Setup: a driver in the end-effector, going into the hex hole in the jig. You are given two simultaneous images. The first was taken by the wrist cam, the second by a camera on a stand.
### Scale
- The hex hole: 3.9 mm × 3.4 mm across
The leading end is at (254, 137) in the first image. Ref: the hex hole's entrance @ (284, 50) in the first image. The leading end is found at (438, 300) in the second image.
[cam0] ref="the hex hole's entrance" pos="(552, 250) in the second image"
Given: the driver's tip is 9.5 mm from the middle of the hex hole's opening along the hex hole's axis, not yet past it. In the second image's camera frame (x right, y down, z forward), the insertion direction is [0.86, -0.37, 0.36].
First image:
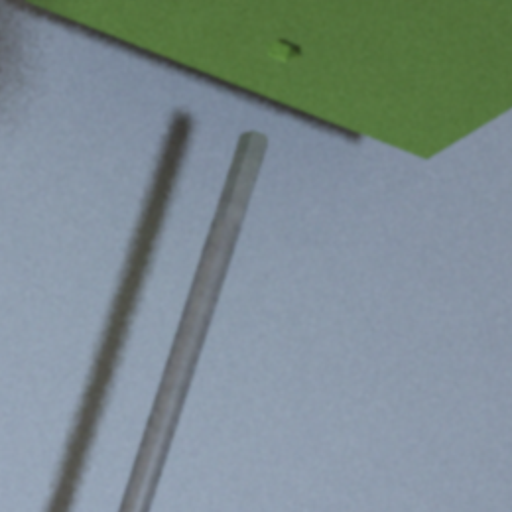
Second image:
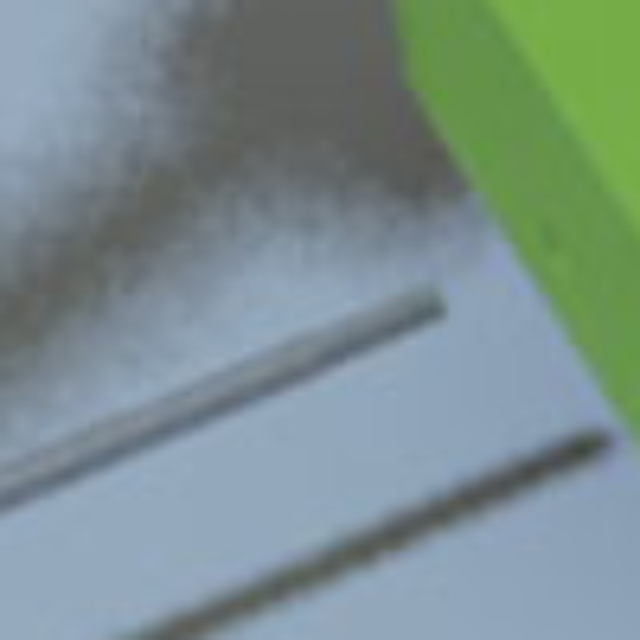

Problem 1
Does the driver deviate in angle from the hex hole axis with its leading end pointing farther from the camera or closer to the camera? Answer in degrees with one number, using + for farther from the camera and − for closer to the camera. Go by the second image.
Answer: +1
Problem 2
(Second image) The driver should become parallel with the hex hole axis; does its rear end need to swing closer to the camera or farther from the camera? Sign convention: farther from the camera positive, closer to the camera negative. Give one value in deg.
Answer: +1
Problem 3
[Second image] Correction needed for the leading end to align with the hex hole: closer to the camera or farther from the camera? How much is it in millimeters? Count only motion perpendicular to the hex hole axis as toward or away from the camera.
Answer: 0.0 mm
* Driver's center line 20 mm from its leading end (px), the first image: (197, 315)
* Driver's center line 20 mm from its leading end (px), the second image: (193, 406)
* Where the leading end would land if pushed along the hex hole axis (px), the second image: (552, 250)
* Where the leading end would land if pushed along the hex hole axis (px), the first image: (283, 50)
